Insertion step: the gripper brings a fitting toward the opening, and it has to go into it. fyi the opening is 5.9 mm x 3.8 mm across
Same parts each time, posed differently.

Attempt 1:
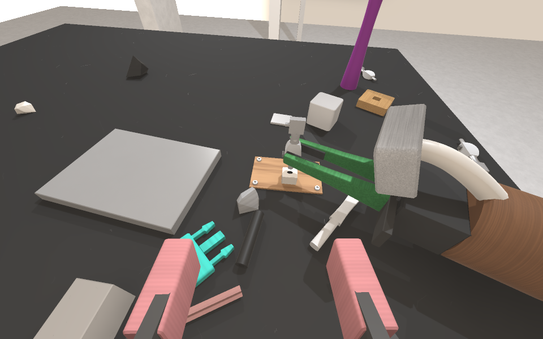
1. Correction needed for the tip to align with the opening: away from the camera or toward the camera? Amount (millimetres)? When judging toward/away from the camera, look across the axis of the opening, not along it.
toward, 0.2 mm

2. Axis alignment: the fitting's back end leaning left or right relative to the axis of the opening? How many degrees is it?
0°
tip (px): (290, 168)
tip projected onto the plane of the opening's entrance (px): (289, 172)
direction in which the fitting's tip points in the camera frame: [-0.04, 0.67, 0.74]
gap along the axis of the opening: 6.0 mm

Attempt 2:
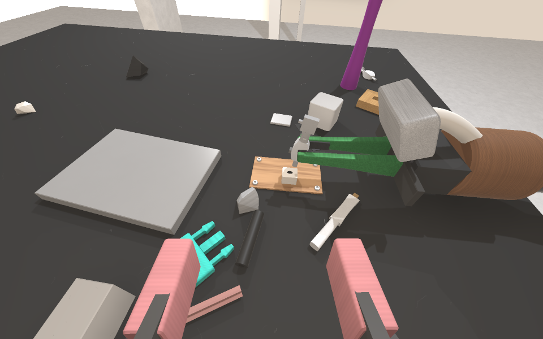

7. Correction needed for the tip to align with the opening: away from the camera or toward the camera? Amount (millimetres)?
toward, 4.8 mm

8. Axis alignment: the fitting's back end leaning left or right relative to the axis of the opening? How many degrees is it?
right, 7°
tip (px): (294, 165)
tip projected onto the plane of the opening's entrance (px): (293, 169)
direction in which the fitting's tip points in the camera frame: [-0.17, 0.66, 0.74]
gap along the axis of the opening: 5.5 mm

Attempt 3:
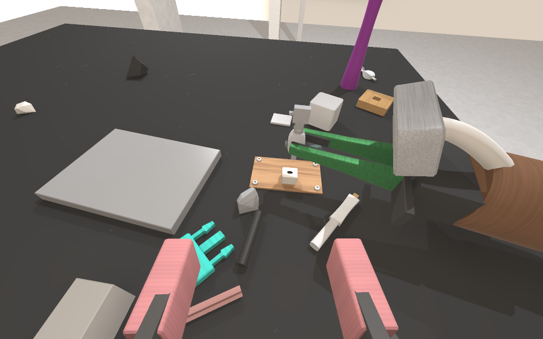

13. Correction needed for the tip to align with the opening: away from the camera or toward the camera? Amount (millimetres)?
toward, 2.0 mm

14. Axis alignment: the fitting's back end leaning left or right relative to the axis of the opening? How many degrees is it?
right, 1°
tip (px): (293, 158)
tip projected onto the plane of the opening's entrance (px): (291, 171)
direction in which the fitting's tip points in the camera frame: [-0.04, 0.63, 0.78]
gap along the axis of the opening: 18.0 mm

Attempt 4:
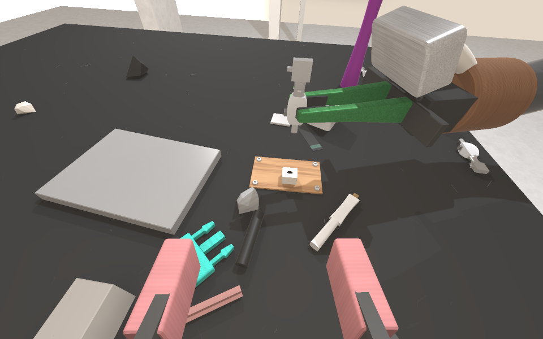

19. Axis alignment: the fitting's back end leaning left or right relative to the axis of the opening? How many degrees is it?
left, 1°
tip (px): (294, 132)
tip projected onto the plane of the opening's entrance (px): (288, 172)
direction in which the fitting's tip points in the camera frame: [-0.02, 0.67, 0.75]
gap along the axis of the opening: 51.6 mm
